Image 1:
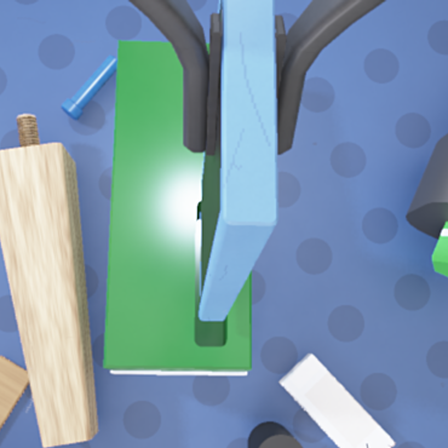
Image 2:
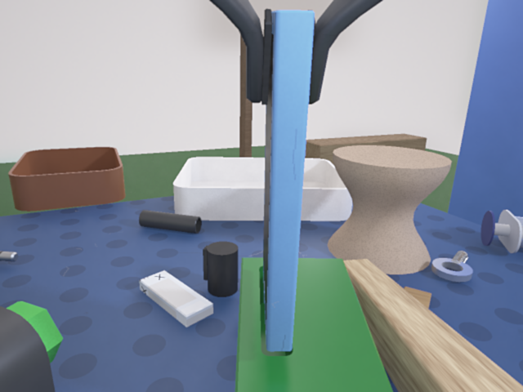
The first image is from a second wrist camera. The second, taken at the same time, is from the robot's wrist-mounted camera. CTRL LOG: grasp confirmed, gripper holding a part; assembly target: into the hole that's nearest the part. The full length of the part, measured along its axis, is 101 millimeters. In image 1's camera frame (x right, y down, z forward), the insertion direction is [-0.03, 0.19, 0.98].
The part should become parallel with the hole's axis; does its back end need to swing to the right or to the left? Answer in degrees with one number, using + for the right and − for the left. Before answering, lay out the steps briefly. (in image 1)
Tip at [212, 247]
50 mm back along its center line: [224, 193]
If it were straight, that would be at [221, 196]
The difference has a component of 3.0 px to the right
At about 3.94 px/mm, that's 3.0 / 3.94 = 0.8 mm
Its back end leans asin(0.8 / 50) = 1° that way, so its tip points to the left
Answer: -1
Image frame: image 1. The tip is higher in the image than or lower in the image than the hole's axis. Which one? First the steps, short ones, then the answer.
Tip at [212, 247], hole at [211, 271]
Gap along the axis ≈ 7.8 mm
Pushed straight in, it lands at [211, 253]
Its miss has a component of 17.9 px toward the top of the picture
Scale that way ≈ 2.74 px/mm
Offset = 17.9 / 2.74 = 6.5 mm
Answer: higher
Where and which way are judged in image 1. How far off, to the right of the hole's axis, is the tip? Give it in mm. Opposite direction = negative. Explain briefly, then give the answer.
Tip at [212, 247], hole at [211, 271]
Gap along the axis ≈ 7.8 mm
Pushed straight in, it lands at [211, 253]
Its miss has a component of 0.3 px to the right
Scale that way ≈ 2.81 px/mm
Offset = 0.3 / 2.81 = 0.1 mm
Answer: 0.1
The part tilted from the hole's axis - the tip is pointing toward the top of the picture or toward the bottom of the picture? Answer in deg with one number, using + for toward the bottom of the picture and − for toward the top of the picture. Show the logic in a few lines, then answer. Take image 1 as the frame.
Tip at [212, 247]
50 mm back along its center line: [224, 193]
If it were straight, that would be at [221, 196]
The difference has a component of 2.7 px toward the top of the picture
At about 3.75 px/mm, that's 2.7 / 3.75 = 0.7 mm
Its back end leans asin(0.7 / 50) = 1° that way, so its tip points toward the bottom of the picture
Answer: 1
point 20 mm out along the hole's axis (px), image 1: [214, 257]
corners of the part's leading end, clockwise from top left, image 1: [202, 179], [224, 180], [223, 319], [200, 319]
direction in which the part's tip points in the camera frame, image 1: [-0.05, 0.20, 0.98]
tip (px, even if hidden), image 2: [275, 299]
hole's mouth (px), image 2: [273, 303]
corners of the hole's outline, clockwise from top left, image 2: [259, 265], [282, 265], [293, 355], [261, 355]
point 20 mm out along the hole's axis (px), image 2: [275, 264]
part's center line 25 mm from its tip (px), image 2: [277, 246]
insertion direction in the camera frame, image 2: [-0.03, 0.91, 0.42]
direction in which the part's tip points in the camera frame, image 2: [-0.01, 0.90, 0.44]
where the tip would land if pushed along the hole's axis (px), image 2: [274, 314]
